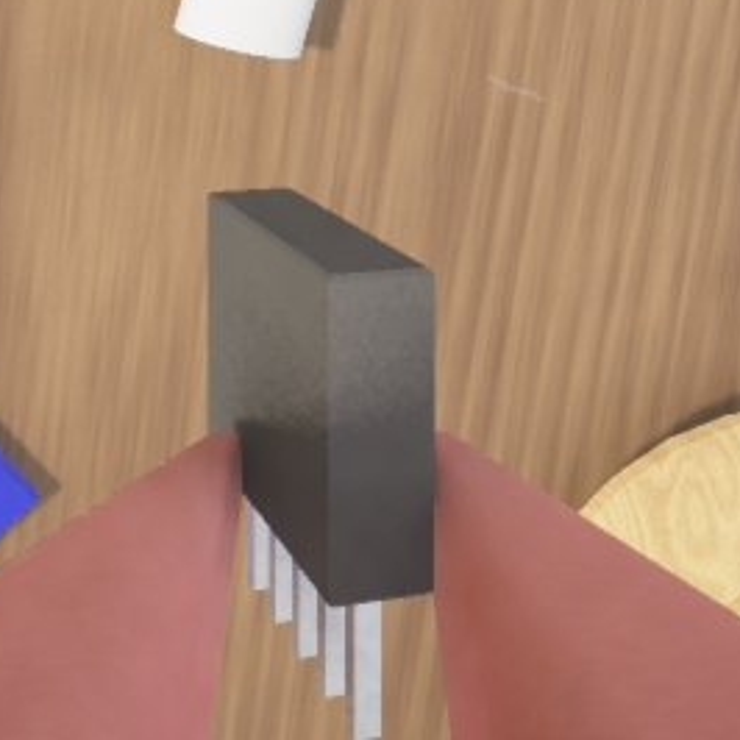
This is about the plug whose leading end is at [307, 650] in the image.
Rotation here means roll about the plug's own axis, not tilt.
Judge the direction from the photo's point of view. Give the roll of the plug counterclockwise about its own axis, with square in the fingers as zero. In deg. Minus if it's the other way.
18

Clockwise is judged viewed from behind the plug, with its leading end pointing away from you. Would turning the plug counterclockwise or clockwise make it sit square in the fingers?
clockwise

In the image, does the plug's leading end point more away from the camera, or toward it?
away

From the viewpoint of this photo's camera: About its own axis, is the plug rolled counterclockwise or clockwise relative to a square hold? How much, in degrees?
counterclockwise, 18°

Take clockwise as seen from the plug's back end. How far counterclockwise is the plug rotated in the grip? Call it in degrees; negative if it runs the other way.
18
